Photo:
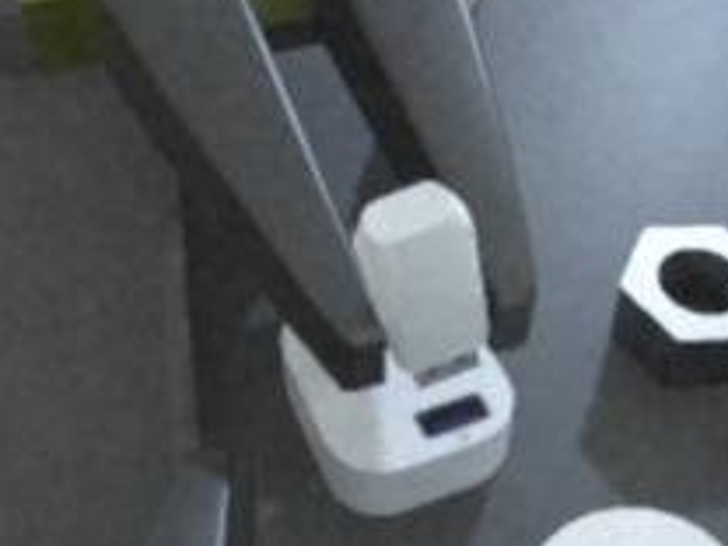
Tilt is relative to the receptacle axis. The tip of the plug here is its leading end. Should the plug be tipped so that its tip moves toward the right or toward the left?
Its tip should move toward the left.
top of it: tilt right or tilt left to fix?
right
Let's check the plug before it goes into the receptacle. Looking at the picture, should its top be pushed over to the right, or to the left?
Right
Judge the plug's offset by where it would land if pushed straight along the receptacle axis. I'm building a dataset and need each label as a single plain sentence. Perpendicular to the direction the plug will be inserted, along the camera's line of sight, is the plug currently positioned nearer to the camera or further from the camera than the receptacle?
It is positioned nearer to the camera.
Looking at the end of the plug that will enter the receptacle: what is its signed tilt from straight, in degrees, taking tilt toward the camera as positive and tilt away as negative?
-14.0°
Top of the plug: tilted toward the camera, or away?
Toward
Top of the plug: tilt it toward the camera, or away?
Away
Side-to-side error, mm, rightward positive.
-1.9 mm
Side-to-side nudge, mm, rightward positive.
1.9 mm
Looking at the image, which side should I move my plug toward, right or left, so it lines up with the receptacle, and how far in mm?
Right, 1.9 mm
